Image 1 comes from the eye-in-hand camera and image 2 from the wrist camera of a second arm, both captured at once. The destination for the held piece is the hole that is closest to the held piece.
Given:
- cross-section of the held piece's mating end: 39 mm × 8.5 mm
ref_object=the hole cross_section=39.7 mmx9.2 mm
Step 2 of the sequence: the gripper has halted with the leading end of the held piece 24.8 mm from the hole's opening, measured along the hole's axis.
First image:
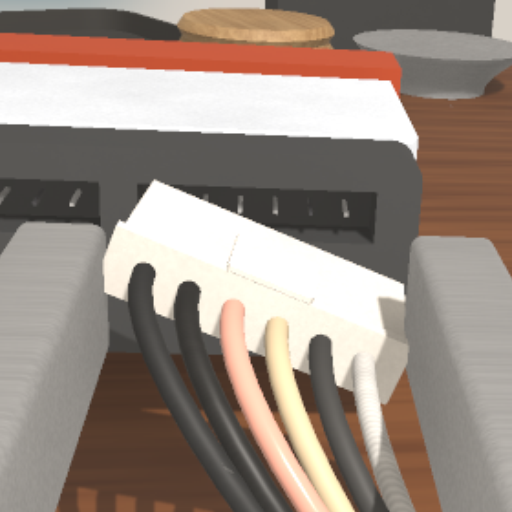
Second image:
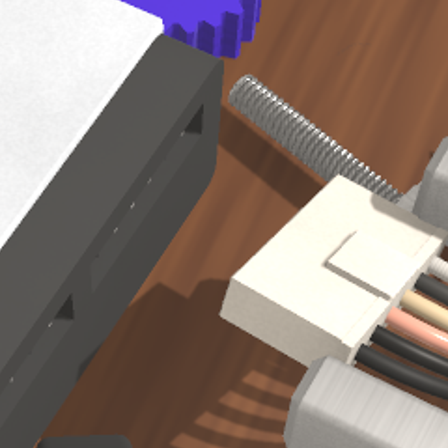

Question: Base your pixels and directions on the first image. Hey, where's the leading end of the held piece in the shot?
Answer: [270, 257]
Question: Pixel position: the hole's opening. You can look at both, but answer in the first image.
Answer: [257, 214]
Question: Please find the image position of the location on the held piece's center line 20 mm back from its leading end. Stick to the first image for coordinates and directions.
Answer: [257, 309]
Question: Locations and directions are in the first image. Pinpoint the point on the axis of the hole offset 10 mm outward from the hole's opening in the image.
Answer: [256, 234]
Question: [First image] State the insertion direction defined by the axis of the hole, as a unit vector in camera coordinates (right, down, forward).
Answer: [-0.07, -0.39, 0.92]
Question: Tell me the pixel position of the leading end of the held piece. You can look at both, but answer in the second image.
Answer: [280, 241]
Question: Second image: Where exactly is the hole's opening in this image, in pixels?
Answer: [148, 196]
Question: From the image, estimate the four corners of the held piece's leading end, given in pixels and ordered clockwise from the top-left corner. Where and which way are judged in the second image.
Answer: [230, 276], [337, 173], [323, 210], [218, 315]
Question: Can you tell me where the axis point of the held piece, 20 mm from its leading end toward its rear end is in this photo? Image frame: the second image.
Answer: [381, 297]
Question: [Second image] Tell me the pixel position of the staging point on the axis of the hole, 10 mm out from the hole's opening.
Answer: [198, 219]
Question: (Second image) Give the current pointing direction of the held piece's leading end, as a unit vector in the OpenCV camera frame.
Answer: [-0.82, -0.51, 0.26]
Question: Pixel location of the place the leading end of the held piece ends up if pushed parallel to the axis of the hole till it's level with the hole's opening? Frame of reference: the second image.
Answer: [154, 182]
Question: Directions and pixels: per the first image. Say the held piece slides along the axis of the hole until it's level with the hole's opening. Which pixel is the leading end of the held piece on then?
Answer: [270, 205]
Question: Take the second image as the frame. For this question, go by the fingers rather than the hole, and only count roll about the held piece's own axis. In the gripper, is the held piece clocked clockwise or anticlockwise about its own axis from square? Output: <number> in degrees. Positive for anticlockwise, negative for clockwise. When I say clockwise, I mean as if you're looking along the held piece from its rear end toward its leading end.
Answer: -20
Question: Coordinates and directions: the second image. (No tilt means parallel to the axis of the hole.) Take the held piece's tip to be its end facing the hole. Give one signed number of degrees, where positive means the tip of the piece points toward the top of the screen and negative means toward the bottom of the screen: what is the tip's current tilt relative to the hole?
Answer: 4
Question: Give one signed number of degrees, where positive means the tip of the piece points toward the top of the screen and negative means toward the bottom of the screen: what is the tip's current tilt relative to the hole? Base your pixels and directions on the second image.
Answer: 4
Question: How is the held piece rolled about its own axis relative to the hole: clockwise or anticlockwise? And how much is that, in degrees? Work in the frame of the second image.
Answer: Clockwise, 20°
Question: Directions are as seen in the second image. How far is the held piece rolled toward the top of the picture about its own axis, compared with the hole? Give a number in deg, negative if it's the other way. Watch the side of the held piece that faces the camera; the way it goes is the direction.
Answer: 20
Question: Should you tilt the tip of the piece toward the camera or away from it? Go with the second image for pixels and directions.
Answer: toward
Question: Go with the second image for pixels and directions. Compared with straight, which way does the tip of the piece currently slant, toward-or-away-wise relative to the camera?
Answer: Away from the camera
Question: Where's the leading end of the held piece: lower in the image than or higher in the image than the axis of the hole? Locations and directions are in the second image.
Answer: Higher
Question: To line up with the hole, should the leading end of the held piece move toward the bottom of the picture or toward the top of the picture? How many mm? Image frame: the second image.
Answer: Down, 2.6 mm
